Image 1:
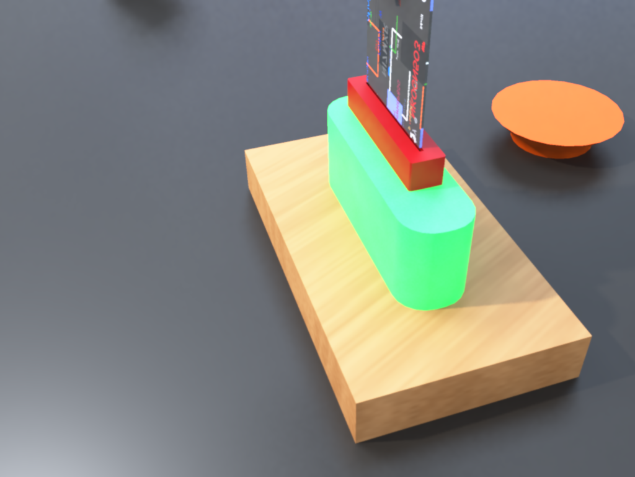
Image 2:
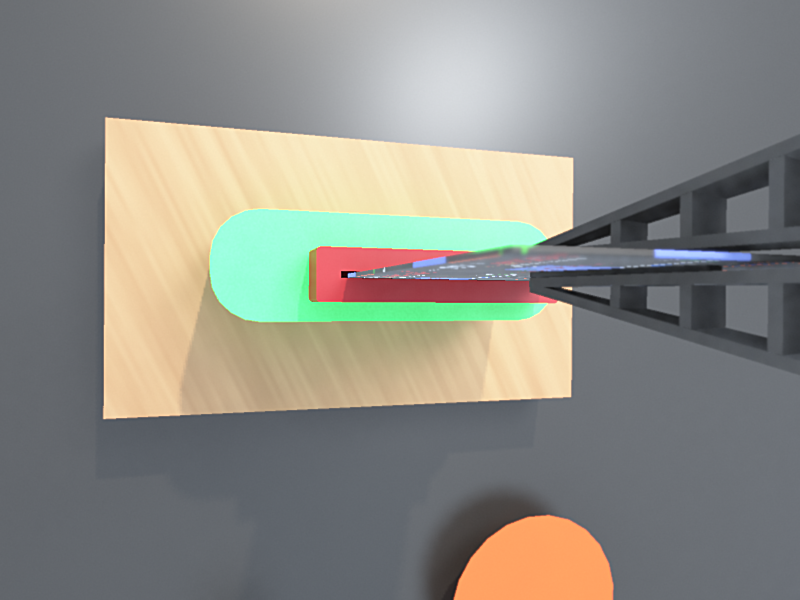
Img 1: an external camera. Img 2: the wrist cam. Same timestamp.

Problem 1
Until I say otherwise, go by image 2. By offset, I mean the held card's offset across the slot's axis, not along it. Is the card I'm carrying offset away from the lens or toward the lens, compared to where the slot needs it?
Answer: It's offset away from the lens.
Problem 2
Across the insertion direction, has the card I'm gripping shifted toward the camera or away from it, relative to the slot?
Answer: It has shifted away from the camera.
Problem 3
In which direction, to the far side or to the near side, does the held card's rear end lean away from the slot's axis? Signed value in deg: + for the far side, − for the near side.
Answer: 0
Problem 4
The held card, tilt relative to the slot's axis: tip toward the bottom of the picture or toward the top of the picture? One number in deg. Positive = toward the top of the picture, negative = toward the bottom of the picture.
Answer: 0
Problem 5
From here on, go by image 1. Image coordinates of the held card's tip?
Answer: (392, 112)
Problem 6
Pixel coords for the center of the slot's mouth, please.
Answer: (392, 114)
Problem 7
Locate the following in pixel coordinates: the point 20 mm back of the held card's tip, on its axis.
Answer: (394, 64)
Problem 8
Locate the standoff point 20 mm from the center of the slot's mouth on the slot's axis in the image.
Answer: (394, 66)
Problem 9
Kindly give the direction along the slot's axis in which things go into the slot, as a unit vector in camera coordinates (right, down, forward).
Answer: [0.02, 0.77, 0.64]
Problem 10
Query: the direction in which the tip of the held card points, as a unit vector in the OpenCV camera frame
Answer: [0.02, 0.77, 0.64]
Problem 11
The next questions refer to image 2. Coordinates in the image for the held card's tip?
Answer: (449, 277)
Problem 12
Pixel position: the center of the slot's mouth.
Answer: (444, 276)
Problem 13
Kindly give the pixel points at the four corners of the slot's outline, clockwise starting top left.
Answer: (343, 270), (536, 275), (536, 281), (343, 277)
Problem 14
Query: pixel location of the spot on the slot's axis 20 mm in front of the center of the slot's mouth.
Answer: (477, 273)
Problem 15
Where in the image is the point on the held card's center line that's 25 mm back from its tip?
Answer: (492, 273)
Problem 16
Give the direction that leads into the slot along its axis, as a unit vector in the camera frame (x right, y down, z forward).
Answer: [-0.29, 0.00, 0.96]
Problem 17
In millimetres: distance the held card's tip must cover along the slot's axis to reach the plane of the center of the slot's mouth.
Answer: 0 mm
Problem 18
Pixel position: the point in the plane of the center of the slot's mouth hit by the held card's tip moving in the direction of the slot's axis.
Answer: (449, 277)
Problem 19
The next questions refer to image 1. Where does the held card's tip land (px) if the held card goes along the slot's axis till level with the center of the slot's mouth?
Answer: (391, 112)
